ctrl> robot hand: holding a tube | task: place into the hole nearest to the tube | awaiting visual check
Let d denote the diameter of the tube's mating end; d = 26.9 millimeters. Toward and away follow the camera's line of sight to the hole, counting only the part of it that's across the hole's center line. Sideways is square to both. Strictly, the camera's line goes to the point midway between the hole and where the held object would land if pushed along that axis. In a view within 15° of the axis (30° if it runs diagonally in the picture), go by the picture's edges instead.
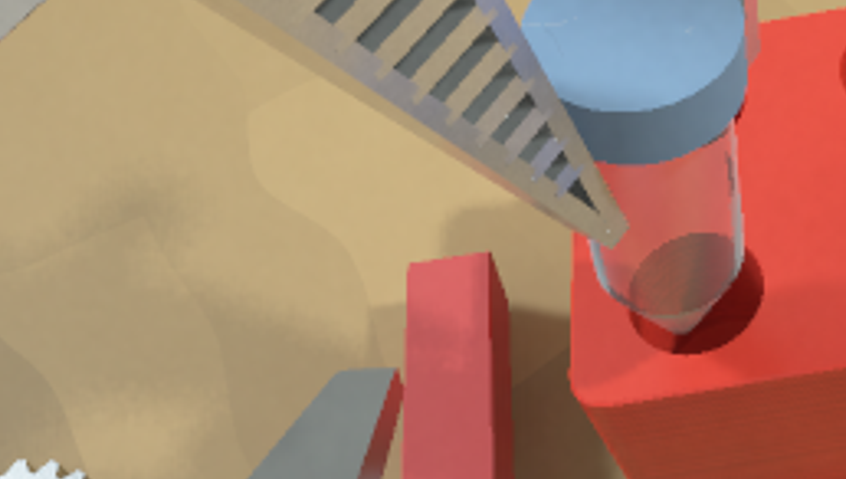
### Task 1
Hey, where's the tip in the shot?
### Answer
[680, 318]
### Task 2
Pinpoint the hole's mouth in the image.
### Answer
[695, 291]
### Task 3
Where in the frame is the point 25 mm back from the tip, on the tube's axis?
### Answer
[668, 246]
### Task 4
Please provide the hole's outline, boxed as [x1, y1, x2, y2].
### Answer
[627, 232, 763, 355]
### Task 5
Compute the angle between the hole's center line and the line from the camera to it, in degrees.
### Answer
33
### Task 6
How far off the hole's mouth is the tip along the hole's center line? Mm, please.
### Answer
2.4 mm
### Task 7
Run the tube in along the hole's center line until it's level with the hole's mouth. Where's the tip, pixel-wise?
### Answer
[683, 324]
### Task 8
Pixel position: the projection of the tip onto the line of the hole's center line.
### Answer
[692, 285]
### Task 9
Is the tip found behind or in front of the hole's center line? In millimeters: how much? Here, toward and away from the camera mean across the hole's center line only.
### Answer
5.7 mm in front
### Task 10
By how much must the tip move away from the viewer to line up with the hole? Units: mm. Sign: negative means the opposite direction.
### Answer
+5.7
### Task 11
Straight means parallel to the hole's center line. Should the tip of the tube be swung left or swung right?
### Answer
It should be swung right.
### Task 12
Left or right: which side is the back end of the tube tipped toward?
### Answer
Right
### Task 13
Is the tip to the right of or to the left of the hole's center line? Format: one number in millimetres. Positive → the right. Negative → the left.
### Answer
-4.6
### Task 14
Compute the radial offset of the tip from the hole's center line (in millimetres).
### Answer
7.3
